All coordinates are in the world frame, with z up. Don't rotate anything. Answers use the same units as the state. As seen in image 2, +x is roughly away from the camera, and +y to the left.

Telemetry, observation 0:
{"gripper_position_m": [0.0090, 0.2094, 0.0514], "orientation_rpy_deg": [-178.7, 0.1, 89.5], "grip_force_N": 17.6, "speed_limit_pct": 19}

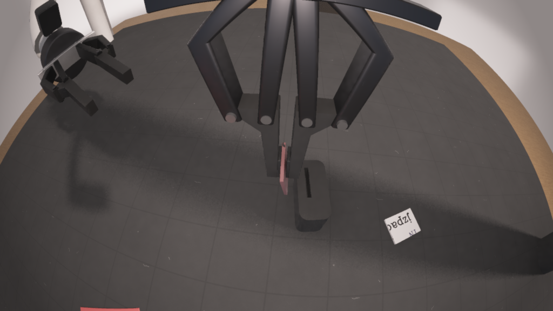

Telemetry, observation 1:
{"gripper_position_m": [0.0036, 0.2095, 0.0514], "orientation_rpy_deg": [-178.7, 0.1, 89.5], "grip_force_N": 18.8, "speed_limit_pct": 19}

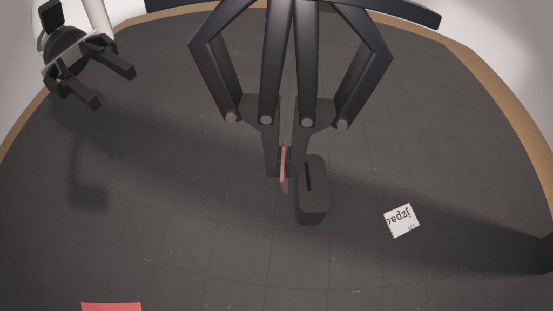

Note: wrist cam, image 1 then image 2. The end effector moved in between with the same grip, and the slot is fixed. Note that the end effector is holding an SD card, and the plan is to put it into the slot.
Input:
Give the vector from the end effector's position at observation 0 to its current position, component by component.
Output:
[-0.0054, 0.0001, 0.0000]
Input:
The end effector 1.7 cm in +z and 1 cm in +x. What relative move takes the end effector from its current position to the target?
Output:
[0.0100, 0.0000, 0.0170]
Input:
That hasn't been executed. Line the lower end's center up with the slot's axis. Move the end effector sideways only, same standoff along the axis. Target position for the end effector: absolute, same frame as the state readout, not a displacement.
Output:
[0.0087, 0.1941, 0.0514]
